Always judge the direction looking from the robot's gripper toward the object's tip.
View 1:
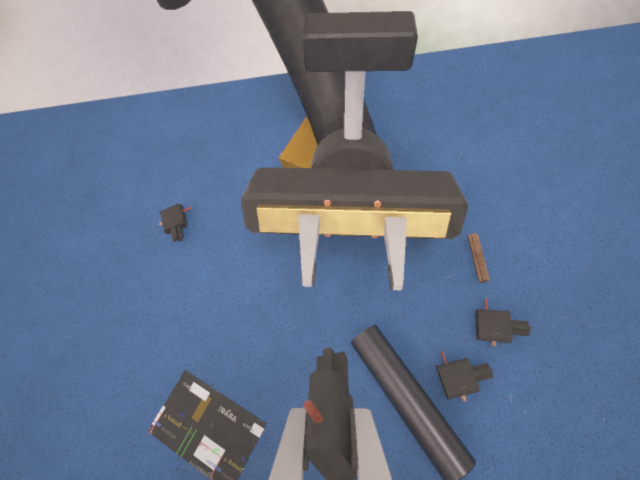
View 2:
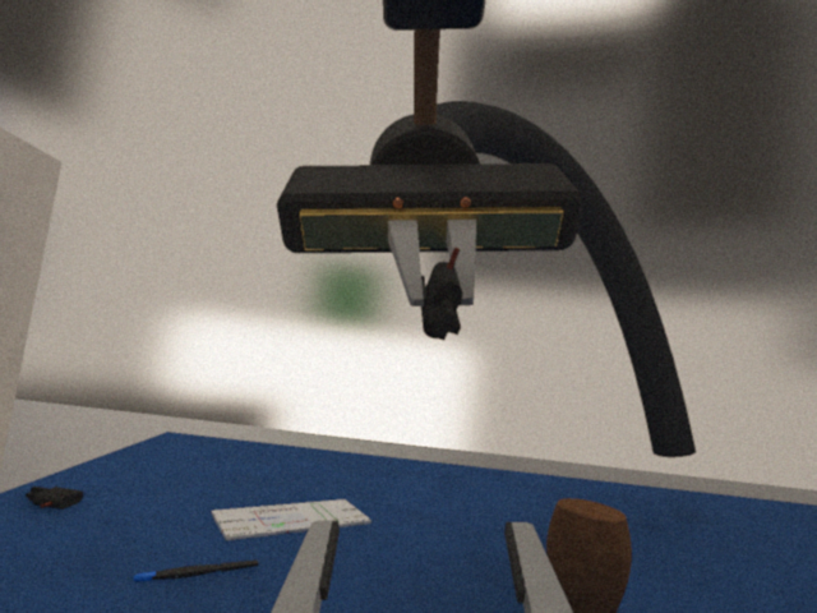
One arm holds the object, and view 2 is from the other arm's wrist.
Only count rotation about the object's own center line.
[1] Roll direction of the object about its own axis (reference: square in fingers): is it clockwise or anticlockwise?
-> Anticlockwise
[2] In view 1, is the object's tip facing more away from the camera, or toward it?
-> Away
